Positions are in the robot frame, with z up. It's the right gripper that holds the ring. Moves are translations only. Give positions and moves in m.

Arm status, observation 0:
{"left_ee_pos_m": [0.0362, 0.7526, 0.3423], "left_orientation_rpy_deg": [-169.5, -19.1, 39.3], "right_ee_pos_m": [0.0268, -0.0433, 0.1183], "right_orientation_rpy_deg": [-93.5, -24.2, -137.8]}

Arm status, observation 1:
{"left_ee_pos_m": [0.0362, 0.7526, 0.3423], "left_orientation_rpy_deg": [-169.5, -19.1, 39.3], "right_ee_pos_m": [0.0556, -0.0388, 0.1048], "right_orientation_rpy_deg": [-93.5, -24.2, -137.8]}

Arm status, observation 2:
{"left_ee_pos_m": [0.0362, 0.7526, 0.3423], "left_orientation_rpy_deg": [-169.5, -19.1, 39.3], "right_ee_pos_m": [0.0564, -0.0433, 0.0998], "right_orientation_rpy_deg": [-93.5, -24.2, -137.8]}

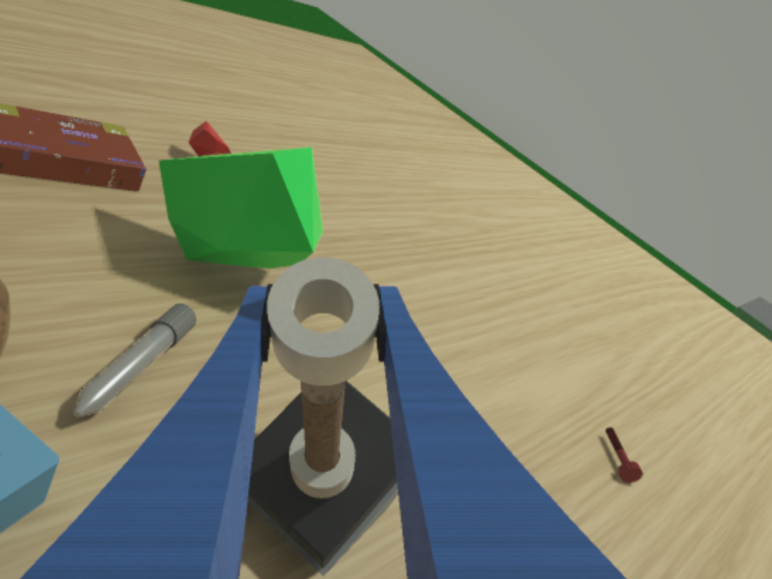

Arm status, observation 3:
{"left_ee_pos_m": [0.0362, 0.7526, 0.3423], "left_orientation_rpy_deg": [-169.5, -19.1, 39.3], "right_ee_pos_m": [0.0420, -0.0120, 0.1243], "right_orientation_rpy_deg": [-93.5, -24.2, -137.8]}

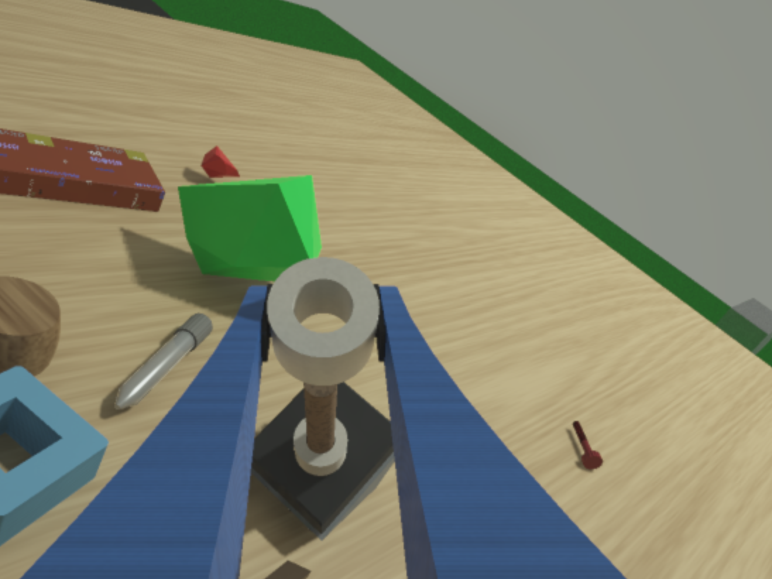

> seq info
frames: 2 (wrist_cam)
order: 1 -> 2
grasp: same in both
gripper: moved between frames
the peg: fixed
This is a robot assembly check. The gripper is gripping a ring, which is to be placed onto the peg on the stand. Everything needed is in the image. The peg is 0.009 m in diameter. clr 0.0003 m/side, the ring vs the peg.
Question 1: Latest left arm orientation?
[-169.5, -19.1, 39.3]

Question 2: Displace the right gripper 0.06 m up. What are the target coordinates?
[0.0420, -0.0120, 0.1843]

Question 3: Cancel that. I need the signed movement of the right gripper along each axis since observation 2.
[-0.0144, 0.0313, 0.0245]
